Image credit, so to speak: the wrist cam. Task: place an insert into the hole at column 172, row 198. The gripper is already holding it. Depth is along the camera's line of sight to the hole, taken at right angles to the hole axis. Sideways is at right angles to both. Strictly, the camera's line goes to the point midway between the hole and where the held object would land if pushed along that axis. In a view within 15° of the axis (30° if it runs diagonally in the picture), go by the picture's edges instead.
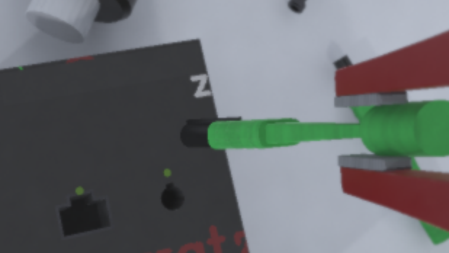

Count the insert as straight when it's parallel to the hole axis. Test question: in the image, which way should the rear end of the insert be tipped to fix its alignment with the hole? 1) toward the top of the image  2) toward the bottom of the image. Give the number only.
1

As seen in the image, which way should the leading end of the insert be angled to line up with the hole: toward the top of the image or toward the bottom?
bottom

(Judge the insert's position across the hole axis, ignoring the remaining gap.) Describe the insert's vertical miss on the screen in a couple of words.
Too far up

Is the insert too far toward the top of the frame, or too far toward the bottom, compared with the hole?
Too far toward the top

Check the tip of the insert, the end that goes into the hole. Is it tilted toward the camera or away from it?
Toward the camera

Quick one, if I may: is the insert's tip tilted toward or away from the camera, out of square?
Toward

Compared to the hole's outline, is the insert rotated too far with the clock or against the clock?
with
